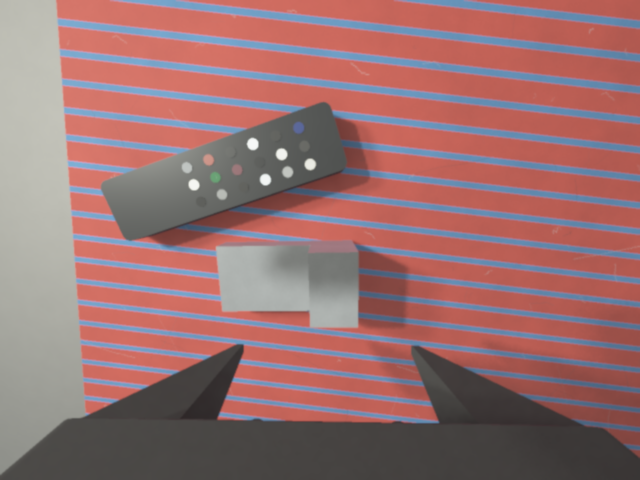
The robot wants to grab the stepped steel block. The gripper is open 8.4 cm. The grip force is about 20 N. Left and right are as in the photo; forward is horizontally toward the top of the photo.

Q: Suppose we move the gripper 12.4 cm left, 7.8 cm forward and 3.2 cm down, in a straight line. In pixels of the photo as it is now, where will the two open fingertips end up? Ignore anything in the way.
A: [48, 191] and [187, 190]

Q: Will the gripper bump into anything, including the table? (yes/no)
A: no

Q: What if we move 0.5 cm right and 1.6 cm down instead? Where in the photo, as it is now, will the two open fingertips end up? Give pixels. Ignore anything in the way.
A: [262, 329] and [410, 330]

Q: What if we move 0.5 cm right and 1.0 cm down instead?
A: [259, 335] and [413, 336]

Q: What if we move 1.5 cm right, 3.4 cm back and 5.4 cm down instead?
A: [290, 344] and [402, 345]

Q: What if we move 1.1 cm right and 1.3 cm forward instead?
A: [264, 323] and [435, 324]
